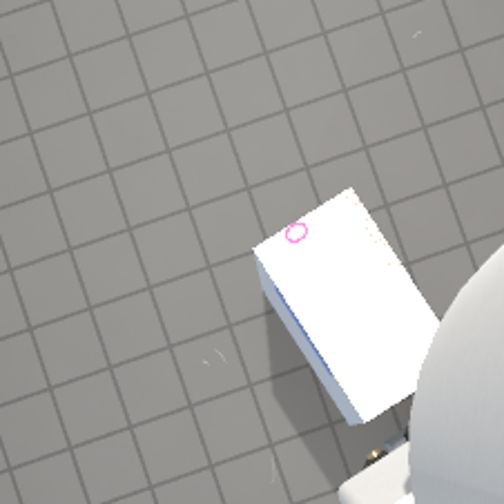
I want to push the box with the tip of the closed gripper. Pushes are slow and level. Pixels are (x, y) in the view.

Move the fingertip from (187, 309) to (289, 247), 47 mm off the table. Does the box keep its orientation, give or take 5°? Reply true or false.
false
